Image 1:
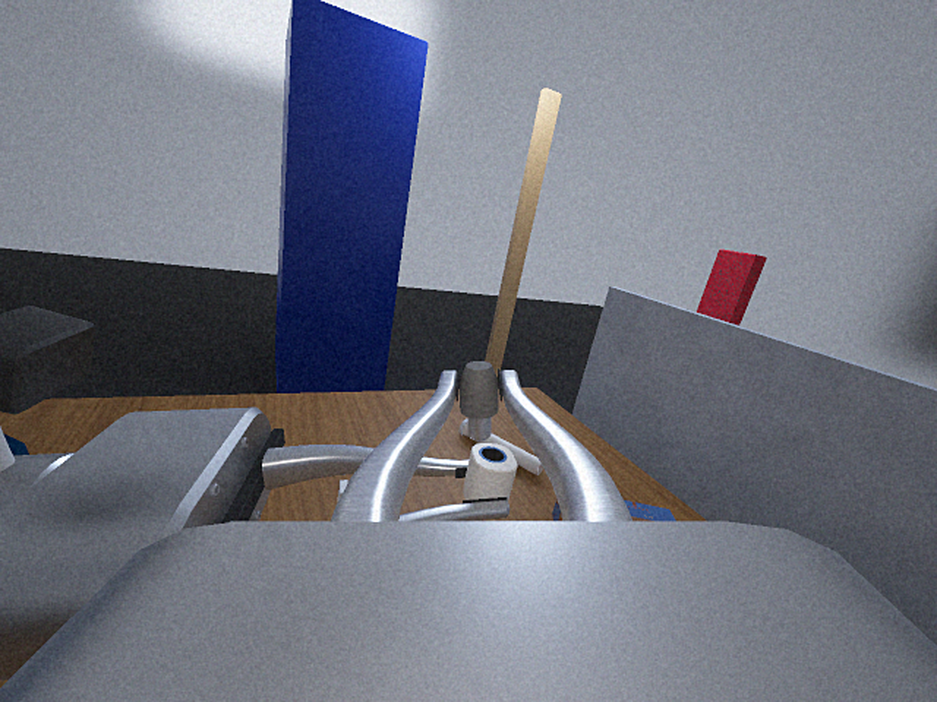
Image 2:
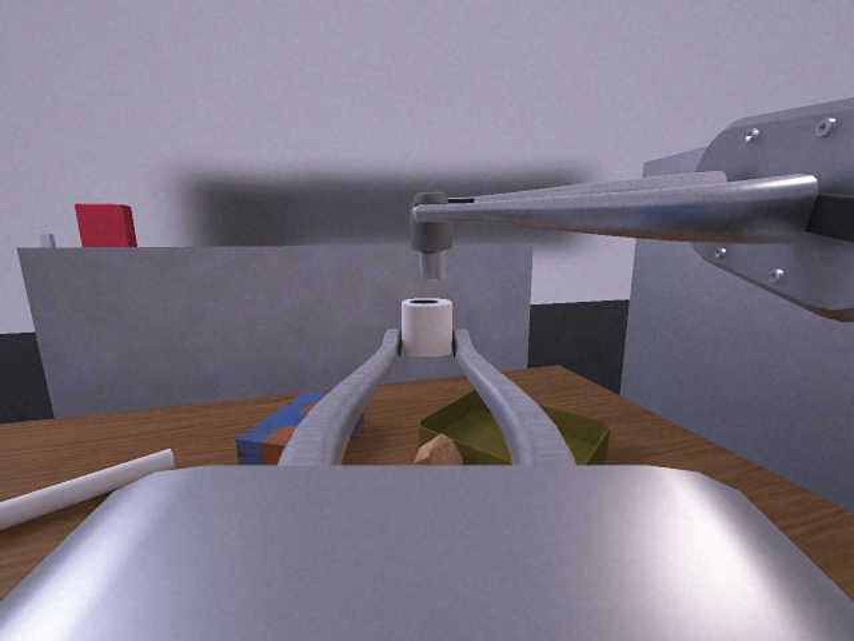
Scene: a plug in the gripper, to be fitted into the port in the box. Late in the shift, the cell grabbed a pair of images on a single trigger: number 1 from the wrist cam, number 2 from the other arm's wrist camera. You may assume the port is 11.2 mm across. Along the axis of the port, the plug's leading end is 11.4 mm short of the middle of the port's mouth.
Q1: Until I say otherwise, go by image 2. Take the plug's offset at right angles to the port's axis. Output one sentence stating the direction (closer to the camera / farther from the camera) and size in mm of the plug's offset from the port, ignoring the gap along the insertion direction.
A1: The plug is 9.7 mm closer to the camera.

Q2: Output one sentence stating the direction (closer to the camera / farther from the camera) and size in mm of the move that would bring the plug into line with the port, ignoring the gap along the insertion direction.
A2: Move it 9.7 mm farther from the camera.

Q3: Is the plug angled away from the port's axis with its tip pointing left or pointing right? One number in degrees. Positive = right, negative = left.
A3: 2

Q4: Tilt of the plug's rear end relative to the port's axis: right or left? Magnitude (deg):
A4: 2 degrees left
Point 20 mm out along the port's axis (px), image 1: [501, 418]
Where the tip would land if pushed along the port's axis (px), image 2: [432, 305]
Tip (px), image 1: [479, 437]

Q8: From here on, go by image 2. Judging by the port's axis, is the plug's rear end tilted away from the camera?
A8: No

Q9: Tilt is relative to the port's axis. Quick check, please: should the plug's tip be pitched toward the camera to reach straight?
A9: Yes

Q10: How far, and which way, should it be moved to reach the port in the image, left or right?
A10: 3.9 mm left
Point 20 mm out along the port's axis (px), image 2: [424, 258]
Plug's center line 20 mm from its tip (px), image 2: [431, 232]
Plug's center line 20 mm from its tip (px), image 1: [479, 397]
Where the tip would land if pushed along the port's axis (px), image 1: [474, 457]
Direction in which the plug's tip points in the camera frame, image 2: [0.04, 0.92, 0.39]
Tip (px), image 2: [432, 279]
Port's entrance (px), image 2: [424, 301]
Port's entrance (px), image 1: [492, 454]
